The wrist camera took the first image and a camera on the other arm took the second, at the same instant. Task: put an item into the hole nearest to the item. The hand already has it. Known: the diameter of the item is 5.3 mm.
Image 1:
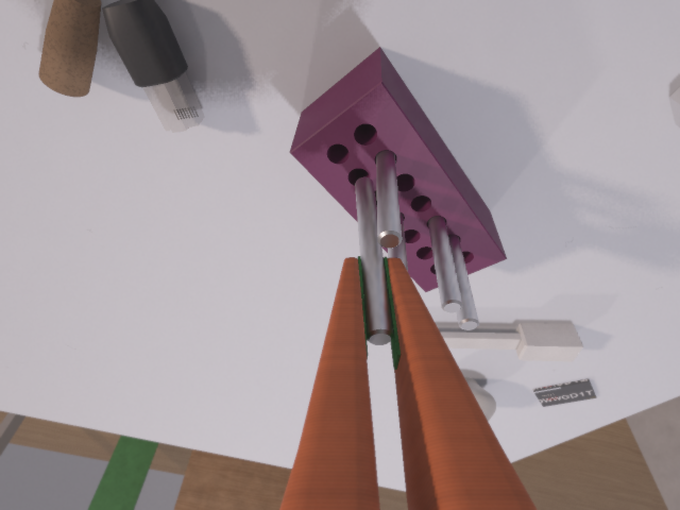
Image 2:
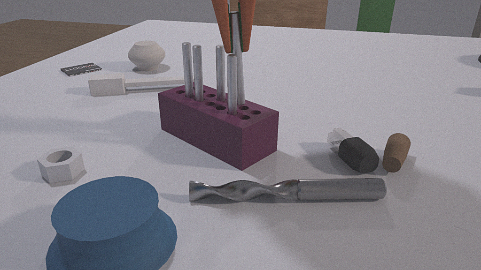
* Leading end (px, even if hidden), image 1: x=364, y=183
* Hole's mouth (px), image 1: x=358, y=177
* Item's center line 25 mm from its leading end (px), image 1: x=370, y=242
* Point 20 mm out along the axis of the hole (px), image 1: x=356, y=221
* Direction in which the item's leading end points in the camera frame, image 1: [0.00, -0.71, 0.71]
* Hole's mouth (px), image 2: x=243, y=107
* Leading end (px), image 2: x=240, y=103
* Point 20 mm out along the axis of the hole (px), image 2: x=243, y=75
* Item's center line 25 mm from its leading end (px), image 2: x=237, y=62
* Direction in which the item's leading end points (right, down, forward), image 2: [0.07, 0.88, 0.47]
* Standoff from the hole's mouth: 2.5 mm
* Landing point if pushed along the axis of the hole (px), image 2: x=240, y=107
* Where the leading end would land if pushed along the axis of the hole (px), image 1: x=364, y=178
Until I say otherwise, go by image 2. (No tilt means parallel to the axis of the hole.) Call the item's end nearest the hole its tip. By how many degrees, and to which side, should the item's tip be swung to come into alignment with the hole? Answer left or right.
4 degrees, left
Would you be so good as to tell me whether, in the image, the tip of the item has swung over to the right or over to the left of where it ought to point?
It has swung 4° over to the right.
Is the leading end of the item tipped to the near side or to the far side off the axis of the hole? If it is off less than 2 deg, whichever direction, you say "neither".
neither
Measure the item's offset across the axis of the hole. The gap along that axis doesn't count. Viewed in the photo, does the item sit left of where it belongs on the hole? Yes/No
Yes
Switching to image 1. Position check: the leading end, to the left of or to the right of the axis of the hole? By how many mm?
1.7 mm right
